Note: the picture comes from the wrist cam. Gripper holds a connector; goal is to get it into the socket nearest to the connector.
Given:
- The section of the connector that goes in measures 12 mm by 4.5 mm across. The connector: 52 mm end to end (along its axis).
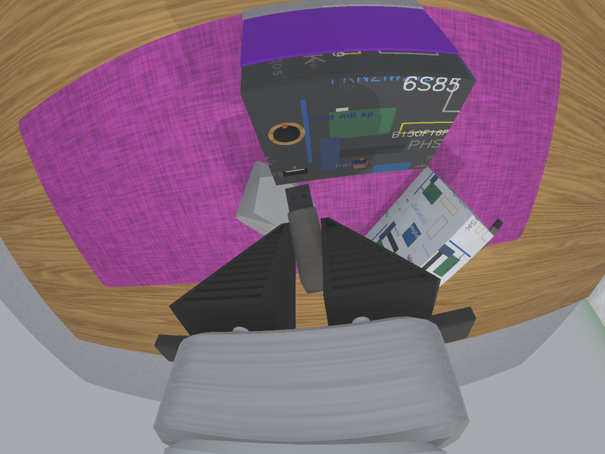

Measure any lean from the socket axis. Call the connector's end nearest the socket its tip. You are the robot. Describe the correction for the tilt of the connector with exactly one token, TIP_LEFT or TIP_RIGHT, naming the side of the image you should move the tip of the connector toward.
TIP_RIGHT
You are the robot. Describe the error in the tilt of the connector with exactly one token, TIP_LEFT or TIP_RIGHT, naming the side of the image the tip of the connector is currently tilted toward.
TIP_LEFT
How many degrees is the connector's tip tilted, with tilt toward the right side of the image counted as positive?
-4°
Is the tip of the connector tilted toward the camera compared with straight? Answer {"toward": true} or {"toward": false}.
{"toward": true}
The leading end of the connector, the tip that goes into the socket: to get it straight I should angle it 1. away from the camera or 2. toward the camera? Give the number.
1
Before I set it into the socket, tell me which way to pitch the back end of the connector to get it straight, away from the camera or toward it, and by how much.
Toward the camera by 12°
